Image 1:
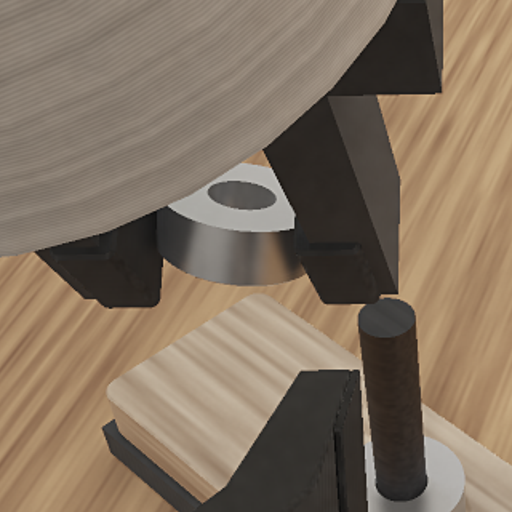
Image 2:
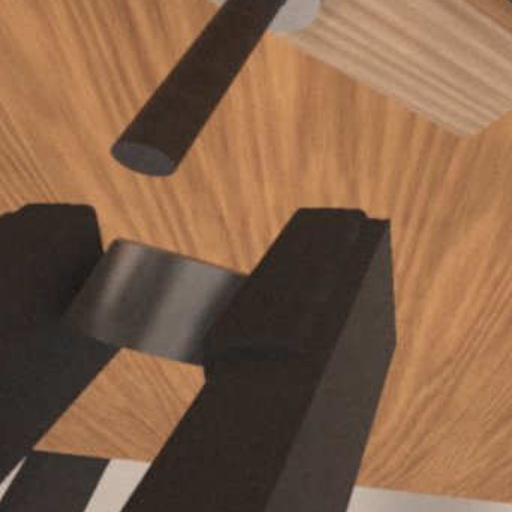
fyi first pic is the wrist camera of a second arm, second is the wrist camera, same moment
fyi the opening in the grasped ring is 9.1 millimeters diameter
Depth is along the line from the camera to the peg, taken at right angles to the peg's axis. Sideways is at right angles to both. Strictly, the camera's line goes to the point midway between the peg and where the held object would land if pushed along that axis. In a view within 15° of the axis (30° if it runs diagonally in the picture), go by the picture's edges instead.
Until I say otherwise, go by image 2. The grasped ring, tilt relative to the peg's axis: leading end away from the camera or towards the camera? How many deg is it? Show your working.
If it were straight, the grasped ring would be seen about 71° from end-on
It's seen about 89° from end-on
Its tail end leans 89 - 71 = 18° away from the camera, so its leading end points towards the camera
Final answer: 18 degrees towards
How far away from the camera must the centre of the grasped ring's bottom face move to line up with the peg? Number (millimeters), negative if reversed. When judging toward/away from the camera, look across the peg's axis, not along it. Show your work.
Image 2: leading end at x=217, y=266, peg at x=143, y=160
Image 1: leading end at x=238, y=249, peg at x=386, y=317
Let g be the gap along the axis, d the offset away from image 2's camera, and s the offset to the right in image 2
s ≈ 14.1 mm
In image 2 it looks 7.3 mm out along the axis: 0.91 g + 0.41 d - 0.03 s = 7.3
In image 1 it looks -19.4 mm across the axis (right is positive): 0.7 d - 0.71 s = -19.4
Solving: g = 14.5 mm, d = -13.4 mm
Final answer: +13.4
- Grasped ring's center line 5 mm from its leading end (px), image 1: x=240, y=216
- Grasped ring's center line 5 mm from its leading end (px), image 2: x=192, y=315
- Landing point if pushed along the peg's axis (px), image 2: x=271, y=157
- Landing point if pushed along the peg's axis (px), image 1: x=254, y=326
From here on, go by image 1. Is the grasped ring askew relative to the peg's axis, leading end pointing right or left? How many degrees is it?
13 degrees left
